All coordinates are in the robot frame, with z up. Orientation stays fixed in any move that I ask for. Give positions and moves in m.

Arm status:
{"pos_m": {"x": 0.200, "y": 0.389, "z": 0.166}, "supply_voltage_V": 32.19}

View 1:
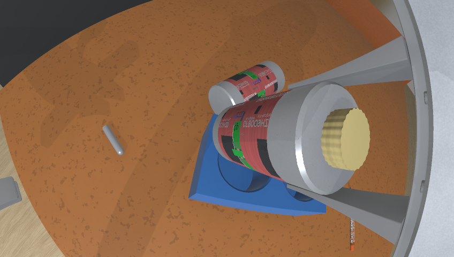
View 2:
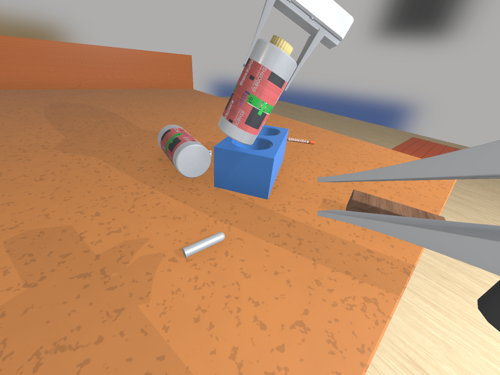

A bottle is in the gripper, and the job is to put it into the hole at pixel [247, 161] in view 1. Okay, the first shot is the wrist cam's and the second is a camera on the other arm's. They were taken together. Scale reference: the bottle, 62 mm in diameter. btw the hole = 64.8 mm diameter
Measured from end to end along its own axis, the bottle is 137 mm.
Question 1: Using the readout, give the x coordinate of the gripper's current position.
0.200
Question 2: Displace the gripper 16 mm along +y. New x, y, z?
{"x": 0.200, "y": 0.405, "z": 0.166}
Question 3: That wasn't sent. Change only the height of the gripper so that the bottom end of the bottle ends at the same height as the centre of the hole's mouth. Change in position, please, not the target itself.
{"x": 0.000, "y": 0.000, "z": -0.013}
